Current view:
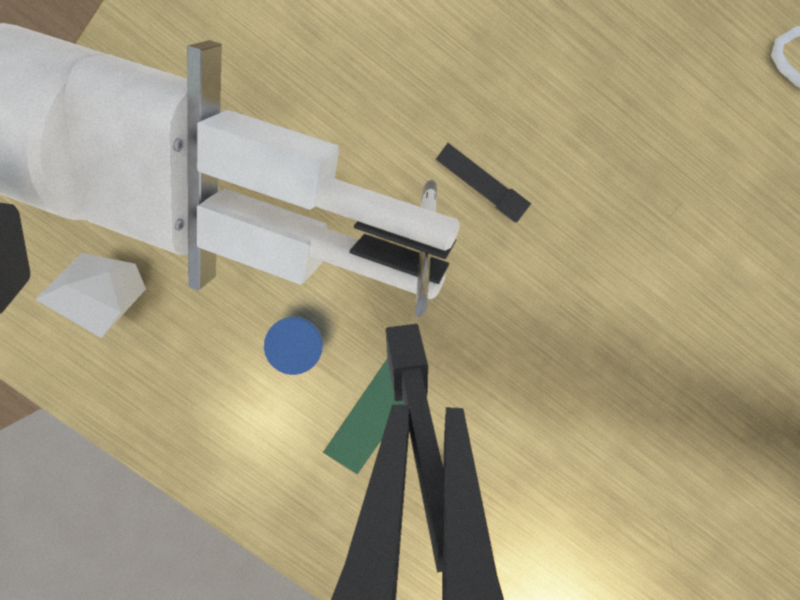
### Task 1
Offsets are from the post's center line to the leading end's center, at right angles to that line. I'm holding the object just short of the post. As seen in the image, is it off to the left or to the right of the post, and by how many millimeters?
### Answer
To the left, 5.0 mm
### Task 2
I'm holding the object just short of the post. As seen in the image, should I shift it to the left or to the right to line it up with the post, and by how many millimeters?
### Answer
To the right, 5.0 mm
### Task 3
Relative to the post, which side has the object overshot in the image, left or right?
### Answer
Left
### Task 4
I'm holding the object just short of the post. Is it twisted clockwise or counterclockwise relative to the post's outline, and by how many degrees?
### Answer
Counterclockwise, 13 degrees.
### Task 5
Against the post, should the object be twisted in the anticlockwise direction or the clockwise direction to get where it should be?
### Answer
clockwise
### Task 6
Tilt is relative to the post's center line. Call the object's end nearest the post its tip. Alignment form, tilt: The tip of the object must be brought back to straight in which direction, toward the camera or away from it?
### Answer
The tip must be brought back 9° away from the camera.
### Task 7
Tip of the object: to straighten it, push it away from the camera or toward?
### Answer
Away
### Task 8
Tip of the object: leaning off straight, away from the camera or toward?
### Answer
Toward
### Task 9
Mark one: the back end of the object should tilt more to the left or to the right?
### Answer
left
